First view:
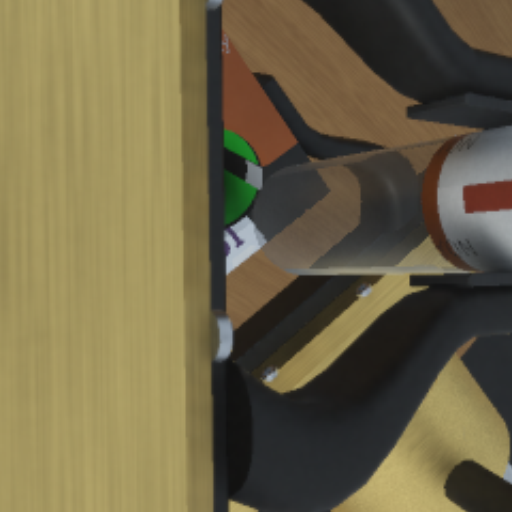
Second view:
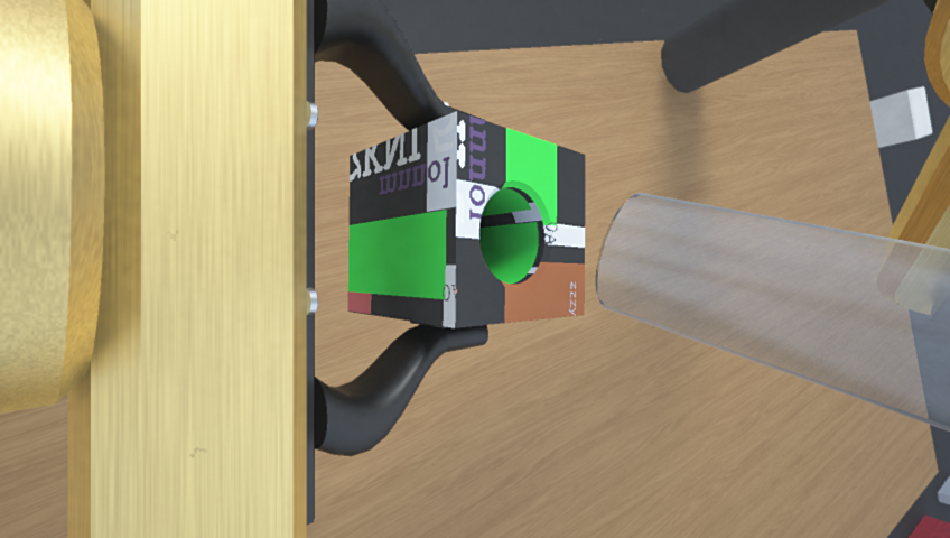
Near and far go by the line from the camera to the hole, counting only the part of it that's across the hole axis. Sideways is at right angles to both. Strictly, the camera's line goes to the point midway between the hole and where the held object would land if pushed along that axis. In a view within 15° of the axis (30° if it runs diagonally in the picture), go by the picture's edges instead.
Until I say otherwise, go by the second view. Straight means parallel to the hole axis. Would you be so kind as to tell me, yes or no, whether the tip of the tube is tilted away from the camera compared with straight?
No
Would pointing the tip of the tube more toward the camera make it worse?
Yes
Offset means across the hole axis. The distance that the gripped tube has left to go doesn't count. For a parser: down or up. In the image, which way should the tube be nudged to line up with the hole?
up
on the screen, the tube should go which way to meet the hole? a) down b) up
b
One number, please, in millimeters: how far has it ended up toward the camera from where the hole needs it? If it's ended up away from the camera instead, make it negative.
+5.8 mm
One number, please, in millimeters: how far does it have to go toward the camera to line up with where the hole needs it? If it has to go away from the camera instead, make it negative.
-5.8 mm
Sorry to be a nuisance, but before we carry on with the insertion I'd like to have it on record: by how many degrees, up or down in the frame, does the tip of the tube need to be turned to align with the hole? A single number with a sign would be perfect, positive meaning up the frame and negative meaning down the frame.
-17°
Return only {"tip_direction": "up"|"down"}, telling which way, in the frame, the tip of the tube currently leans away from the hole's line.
{"tip_direction": "up"}
